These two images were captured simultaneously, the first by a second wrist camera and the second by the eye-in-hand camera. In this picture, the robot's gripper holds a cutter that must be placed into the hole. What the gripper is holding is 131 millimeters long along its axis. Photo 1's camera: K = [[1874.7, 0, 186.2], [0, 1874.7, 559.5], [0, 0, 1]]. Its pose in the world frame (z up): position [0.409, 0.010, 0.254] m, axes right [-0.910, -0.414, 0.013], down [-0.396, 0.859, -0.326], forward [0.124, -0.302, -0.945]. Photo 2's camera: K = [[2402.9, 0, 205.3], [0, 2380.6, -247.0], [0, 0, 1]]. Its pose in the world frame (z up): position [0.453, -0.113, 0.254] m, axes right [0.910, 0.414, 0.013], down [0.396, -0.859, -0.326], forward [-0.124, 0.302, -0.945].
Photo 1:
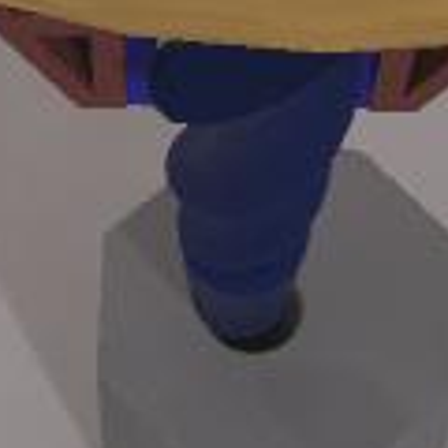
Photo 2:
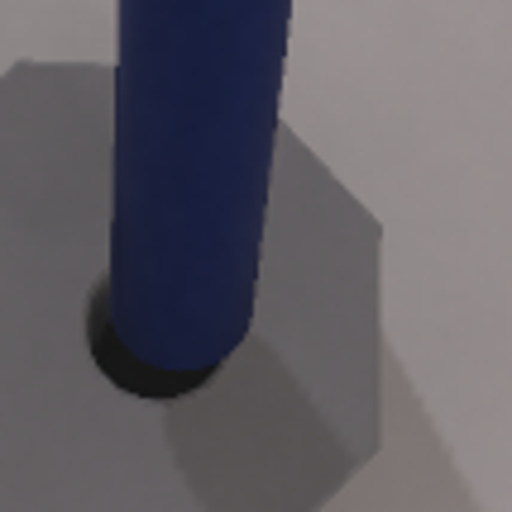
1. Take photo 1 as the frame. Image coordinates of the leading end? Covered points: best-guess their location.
(239, 289)
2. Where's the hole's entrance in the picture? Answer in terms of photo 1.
(253, 306)
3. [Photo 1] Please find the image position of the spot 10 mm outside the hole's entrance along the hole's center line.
(256, 269)
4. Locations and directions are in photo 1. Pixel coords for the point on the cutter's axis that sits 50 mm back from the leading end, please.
(243, 240)
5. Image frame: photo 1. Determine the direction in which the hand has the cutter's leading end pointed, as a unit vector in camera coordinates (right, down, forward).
[0.02, -0.05, 1.00]
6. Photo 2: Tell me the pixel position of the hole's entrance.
(158, 325)
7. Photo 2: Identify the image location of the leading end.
(180, 311)
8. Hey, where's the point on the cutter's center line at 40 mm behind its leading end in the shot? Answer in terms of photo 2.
(201, 53)
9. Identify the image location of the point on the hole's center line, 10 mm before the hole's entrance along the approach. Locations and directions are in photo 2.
(157, 313)
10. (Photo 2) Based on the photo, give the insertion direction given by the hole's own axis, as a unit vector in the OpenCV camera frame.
[-0.01, 0.33, 0.95]
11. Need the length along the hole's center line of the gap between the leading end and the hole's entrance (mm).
5.7 mm
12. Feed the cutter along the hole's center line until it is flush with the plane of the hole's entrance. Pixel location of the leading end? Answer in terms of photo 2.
(180, 318)
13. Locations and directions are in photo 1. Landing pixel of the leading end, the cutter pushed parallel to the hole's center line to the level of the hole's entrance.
(237, 310)
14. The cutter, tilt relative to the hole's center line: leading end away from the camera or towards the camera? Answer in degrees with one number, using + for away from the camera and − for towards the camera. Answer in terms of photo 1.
22
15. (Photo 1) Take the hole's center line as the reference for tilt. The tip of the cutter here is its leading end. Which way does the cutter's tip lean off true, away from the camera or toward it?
Away
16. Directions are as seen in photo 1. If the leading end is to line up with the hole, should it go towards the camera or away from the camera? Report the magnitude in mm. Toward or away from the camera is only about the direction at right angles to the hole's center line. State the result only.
Away, 0.8 mm
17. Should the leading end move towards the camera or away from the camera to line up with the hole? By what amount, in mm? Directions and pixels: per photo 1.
Away, 0.8 mm
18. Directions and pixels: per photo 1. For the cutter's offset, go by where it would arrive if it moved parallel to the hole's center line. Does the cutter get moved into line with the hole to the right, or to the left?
right
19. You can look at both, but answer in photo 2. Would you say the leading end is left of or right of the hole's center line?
Right
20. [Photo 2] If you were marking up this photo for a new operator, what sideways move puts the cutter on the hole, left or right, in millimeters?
Left, 1.9 mm
